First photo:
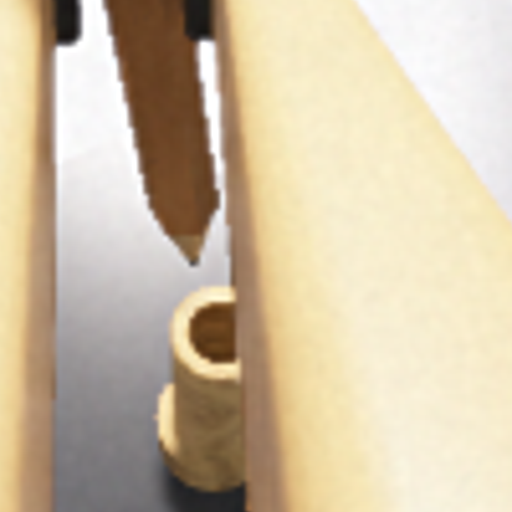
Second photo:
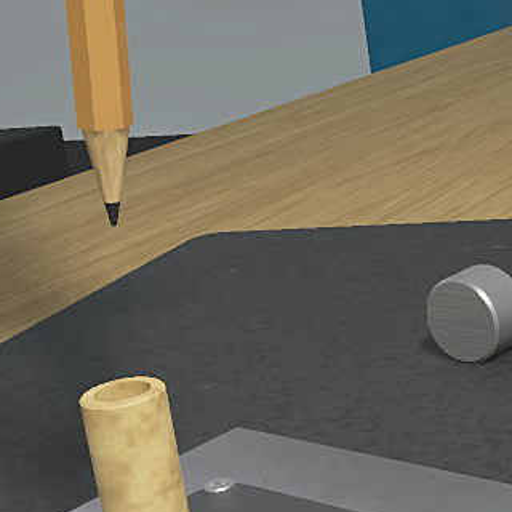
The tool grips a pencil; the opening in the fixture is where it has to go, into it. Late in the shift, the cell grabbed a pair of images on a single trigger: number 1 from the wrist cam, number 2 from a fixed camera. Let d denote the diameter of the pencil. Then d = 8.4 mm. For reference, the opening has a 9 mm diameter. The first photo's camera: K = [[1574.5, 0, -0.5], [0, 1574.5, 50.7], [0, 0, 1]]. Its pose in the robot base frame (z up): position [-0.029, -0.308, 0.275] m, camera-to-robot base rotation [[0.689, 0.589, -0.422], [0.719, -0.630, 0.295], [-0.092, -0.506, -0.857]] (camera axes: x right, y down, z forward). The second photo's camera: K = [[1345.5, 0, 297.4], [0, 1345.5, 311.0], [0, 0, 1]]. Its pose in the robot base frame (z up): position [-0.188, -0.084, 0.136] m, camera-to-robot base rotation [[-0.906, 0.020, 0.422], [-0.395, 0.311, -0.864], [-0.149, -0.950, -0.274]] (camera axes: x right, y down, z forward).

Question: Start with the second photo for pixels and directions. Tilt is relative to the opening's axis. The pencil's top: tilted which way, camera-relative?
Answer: Toward the camera.

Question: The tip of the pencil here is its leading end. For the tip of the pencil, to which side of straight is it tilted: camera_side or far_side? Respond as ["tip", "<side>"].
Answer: ["tip", "far_side"]
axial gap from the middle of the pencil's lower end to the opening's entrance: 25.5 mm
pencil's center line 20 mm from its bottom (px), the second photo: (102, 92)
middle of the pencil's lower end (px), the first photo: (194, 264)
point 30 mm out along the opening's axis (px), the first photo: (227, 242)
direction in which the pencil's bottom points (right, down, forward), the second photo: [0.04, 0.95, 0.29]
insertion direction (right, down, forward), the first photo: [0.09, 0.51, 0.86]
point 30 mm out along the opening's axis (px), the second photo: (84, 202)
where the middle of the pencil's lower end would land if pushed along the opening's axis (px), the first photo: (191, 338)

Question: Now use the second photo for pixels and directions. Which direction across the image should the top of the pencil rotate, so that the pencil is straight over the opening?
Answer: Left

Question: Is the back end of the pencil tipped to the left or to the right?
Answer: right
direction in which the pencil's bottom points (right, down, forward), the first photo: [0.18, 0.55, 0.82]
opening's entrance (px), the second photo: (122, 391)
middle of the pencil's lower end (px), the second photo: (114, 225)
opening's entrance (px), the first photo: (220, 332)
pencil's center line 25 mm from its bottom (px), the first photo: (175, 162)
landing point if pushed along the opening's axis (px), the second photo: (144, 383)

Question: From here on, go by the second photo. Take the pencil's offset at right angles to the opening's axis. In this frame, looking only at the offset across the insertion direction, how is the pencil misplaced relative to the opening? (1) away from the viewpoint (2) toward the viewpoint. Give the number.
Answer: 1

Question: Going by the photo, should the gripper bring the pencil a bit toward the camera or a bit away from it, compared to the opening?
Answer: A bit toward the camera, 1.5 mm.

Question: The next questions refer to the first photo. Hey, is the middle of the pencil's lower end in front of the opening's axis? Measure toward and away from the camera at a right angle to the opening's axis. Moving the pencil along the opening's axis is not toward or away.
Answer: yes

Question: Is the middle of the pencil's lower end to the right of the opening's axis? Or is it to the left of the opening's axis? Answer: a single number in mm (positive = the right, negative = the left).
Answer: -3.8

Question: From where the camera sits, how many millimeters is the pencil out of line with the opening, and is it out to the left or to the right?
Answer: 3.8 mm, to the left
